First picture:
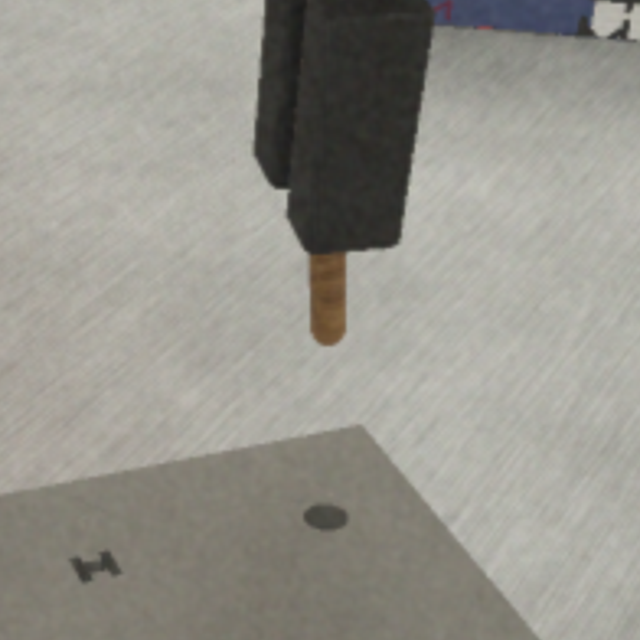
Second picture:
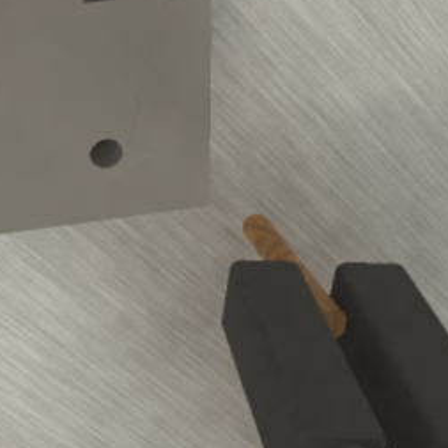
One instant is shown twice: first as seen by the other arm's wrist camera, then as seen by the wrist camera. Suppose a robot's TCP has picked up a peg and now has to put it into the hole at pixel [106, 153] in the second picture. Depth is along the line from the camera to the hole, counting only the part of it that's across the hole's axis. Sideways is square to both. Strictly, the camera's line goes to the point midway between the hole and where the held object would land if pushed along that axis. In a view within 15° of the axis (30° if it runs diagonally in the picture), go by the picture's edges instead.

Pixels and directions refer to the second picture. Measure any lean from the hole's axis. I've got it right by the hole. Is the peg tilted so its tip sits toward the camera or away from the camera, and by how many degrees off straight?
Tip away from the camera, 4°
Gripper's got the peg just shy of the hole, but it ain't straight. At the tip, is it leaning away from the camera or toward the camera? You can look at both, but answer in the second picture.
Away
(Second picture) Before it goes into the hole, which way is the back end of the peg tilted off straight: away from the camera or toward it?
The back end is tilted 4° toward the camera.
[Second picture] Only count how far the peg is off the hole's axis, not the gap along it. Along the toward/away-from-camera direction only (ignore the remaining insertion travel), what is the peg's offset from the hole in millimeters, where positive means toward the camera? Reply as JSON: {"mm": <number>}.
{"mm": -17.8}
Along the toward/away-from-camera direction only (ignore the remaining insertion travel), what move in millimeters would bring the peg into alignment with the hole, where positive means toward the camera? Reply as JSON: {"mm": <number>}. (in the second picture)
{"mm": 17.8}
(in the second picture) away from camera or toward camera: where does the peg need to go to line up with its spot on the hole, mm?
toward camera, 17.8 mm
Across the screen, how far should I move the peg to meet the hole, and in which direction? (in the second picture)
17.0 mm to the left
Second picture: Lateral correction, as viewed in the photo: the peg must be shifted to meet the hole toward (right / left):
Left
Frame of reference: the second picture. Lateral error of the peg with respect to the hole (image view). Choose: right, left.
Right
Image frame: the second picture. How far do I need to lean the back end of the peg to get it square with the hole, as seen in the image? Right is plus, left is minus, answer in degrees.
-3°
